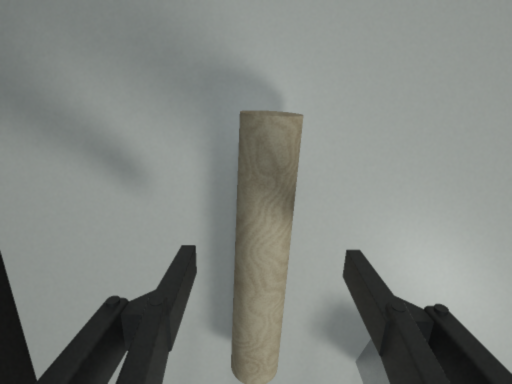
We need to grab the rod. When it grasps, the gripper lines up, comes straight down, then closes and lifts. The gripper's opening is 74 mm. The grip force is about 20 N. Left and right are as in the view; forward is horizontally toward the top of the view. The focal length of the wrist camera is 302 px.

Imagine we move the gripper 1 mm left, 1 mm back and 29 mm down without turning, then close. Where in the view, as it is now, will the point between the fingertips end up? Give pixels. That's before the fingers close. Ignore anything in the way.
(265, 237)

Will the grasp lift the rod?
Yes
